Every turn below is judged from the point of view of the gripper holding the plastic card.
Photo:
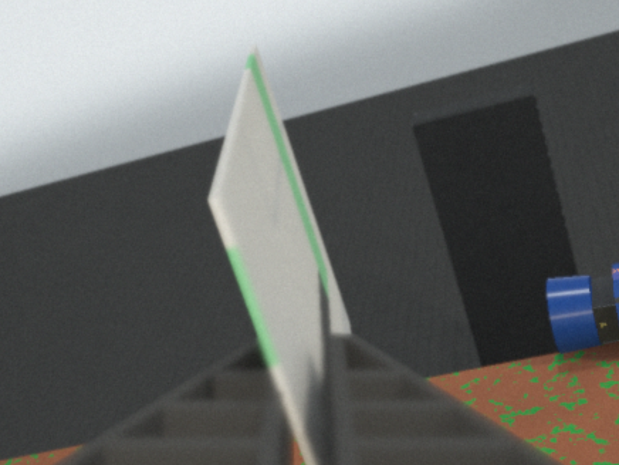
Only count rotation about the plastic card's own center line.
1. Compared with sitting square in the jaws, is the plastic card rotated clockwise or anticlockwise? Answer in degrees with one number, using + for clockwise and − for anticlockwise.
-17.7
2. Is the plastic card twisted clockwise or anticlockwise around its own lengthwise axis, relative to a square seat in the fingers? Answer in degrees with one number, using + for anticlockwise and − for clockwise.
17.7
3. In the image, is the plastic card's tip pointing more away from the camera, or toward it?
away
